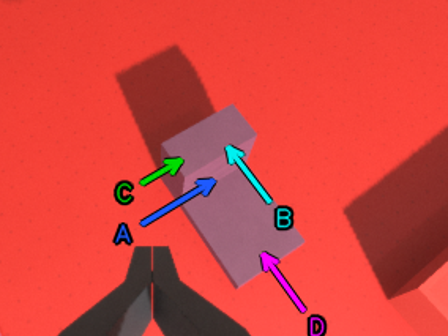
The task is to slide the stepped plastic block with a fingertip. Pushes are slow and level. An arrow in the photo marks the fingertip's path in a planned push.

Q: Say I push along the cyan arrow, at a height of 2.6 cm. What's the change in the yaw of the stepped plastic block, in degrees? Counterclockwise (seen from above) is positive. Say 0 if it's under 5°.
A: 21
